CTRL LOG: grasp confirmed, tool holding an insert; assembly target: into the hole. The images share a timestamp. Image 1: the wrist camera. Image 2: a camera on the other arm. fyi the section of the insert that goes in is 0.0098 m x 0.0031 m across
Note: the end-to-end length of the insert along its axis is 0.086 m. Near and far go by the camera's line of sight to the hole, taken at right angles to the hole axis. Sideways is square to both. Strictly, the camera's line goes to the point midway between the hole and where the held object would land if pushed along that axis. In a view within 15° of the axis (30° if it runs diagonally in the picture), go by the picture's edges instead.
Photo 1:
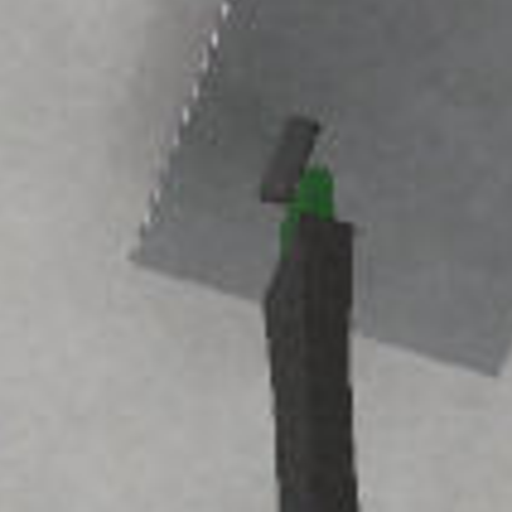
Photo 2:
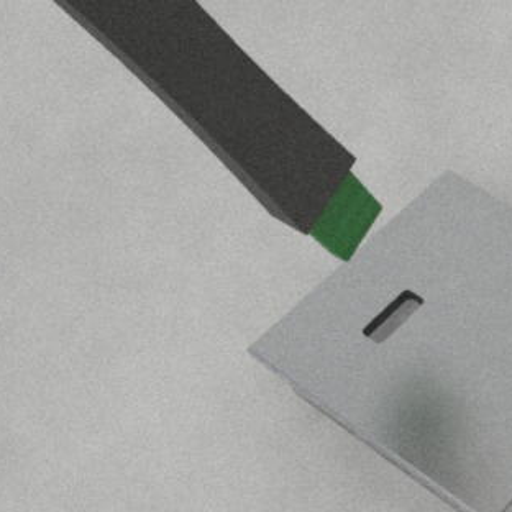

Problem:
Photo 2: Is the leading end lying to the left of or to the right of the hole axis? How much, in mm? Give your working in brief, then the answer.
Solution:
Leading end at (357, 230), hole at (393, 316)
Gap along the axis ≈ 21.0 mm
Pushed straight in, it lands at (391, 318)
Its miss has a component of 2.5 px left
Scale that way ≈ 6.22 px/mm
Offset = 2.5 / 6.22 = 0.4 mm
=> left, 0.4 mm
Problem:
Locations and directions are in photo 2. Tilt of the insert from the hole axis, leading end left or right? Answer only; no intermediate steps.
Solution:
right
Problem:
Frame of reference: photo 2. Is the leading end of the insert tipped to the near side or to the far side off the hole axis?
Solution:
far side
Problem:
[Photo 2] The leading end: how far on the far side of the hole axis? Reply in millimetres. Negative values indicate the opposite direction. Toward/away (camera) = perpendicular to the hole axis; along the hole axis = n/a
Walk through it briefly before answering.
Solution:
Photo 2: leading end at (357, 230), hole at (393, 316)
Photo 1: leading end at (305, 202), hole at (288, 161)
Let g be the gap along the axis, d the offset away from photo 2's camera, and s the offset to the right in photo 2
s ≈ -0.4 mm
In photo 2 it looks 12.9 mm out along the axis: 0.63 g + 0.78 d = 12.9
In photo 1 it looks 5.2 mm out along the axis: 0.23 g - 0.95 d - 0.22 s = 5.2
Solving: g = 20.9 mm, d = -0.3 mm
=> -0.3
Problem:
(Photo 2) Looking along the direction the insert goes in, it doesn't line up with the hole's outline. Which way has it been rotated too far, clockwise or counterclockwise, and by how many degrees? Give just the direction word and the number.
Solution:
counterclockwise 4
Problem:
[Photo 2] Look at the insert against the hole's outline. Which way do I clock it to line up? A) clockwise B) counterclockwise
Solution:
A
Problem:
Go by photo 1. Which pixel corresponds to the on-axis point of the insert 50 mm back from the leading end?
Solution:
(314, 472)
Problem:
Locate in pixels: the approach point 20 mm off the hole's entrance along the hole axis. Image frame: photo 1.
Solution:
(305, 195)
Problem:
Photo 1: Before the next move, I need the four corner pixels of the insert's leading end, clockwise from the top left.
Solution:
(307, 165), (332, 171), (303, 238), (279, 232)
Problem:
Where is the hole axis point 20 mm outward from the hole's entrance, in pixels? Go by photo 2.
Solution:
(361, 232)
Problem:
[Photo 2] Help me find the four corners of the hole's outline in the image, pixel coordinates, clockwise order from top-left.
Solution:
(359, 331), (406, 287), (426, 300), (379, 345)
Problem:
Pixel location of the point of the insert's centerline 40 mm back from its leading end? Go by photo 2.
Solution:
(190, 63)
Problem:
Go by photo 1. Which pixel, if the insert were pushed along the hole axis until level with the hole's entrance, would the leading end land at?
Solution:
(287, 165)
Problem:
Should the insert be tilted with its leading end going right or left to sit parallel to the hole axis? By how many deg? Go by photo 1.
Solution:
left, 2 deg
